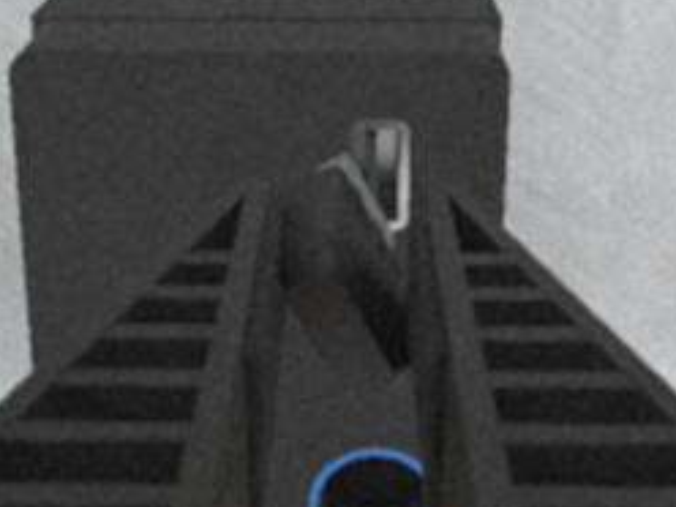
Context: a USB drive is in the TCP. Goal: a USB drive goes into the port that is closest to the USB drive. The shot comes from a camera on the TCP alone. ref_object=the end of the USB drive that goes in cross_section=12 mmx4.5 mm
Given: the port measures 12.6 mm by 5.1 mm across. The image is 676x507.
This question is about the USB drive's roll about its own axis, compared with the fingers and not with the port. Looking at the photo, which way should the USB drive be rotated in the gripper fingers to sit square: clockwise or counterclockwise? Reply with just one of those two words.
clockwise

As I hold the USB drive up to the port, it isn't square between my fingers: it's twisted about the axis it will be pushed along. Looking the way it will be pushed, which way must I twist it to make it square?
Clockwise

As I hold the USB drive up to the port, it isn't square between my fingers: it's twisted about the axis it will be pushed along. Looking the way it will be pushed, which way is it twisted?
Counterclockwise

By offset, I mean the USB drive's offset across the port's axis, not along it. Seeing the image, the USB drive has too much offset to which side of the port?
The left

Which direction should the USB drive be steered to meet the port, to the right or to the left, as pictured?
It should be steered to the right.

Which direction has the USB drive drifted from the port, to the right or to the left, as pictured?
It has drifted to the left.

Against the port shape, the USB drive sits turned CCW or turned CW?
CCW

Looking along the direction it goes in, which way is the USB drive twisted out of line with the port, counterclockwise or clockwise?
It's twisted 29° counterclockwise out of line.

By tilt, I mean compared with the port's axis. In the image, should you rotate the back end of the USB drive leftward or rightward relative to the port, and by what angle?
Rightward, 2°

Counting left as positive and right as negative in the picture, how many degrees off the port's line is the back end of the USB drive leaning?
2°
